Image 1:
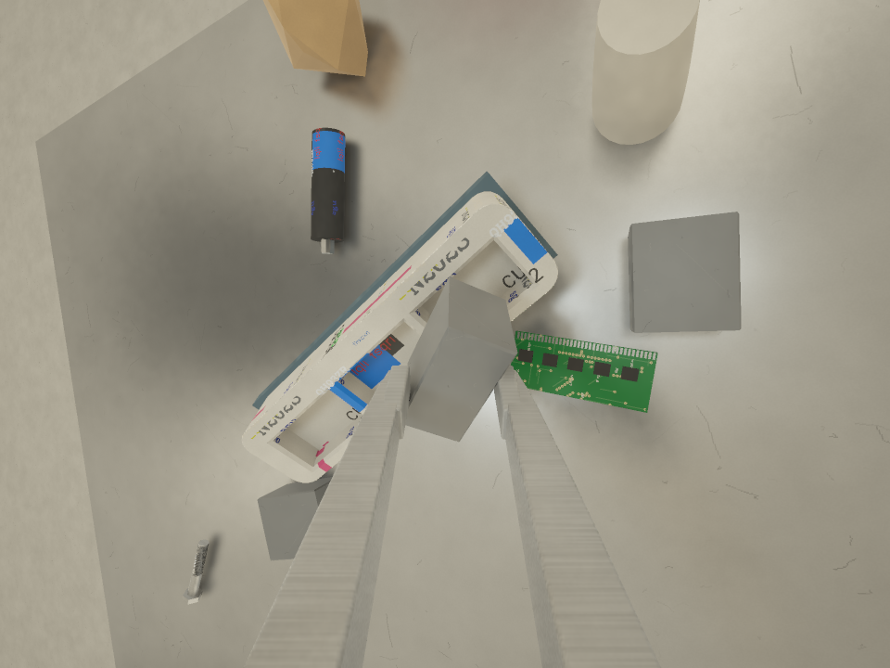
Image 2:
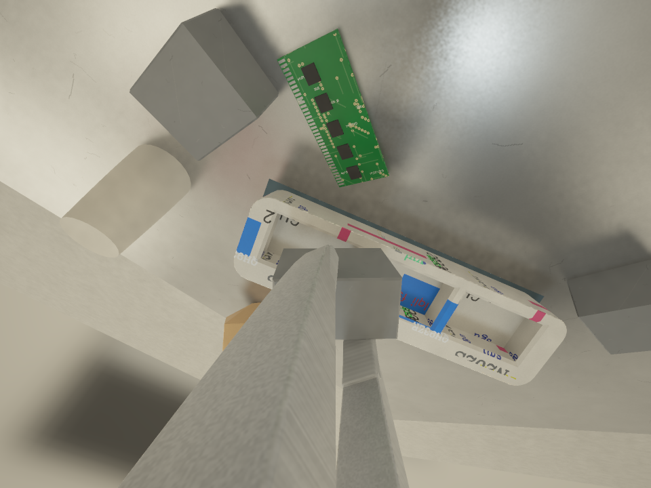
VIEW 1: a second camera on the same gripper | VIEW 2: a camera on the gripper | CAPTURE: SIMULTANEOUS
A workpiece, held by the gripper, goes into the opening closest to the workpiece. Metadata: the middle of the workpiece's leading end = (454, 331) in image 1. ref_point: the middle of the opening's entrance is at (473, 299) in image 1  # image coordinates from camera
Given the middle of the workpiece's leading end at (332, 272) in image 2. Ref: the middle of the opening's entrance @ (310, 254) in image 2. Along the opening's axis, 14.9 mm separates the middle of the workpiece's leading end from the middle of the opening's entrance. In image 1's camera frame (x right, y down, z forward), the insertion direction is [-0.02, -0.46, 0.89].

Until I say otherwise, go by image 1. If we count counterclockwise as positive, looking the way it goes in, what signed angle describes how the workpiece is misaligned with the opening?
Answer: 22°

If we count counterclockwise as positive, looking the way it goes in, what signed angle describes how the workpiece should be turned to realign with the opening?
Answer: -22°

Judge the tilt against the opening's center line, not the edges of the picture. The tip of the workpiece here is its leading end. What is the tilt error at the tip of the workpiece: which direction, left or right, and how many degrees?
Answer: Right, 2°

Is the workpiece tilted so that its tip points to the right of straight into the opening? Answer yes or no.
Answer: yes

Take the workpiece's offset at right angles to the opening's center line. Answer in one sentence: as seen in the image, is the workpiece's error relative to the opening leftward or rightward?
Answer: Its error is leftward.

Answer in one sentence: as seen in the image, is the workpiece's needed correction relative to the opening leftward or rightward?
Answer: Its needed correction is rightward.

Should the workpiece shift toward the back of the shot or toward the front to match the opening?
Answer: Toward the front

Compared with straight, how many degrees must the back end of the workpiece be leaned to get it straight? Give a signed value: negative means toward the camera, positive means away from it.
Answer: -5°

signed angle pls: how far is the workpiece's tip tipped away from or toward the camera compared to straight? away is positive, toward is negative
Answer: -5°

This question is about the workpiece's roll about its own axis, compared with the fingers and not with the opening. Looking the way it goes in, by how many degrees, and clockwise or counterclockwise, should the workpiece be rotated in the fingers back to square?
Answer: It should be rotated 24° counterclockwise back to square.

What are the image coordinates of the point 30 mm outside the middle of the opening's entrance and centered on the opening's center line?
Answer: (477, 325)

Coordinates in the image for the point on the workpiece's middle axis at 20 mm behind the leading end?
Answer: (454, 356)

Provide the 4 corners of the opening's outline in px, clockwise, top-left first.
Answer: (414, 313), (494, 241), (533, 284), (454, 350)

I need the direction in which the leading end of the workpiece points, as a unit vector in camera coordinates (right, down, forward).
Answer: [0.00, -0.54, 0.84]

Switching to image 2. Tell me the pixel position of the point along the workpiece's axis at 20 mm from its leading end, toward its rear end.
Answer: (334, 287)

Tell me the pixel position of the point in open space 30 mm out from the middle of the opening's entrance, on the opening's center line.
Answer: (303, 274)

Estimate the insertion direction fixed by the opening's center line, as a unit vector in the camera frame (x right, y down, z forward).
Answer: [0.05, -0.29, 0.96]

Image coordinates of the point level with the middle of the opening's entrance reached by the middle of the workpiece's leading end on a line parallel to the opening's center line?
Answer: (333, 262)

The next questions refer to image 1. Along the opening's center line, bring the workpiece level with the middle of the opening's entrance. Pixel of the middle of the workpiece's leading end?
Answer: (453, 318)
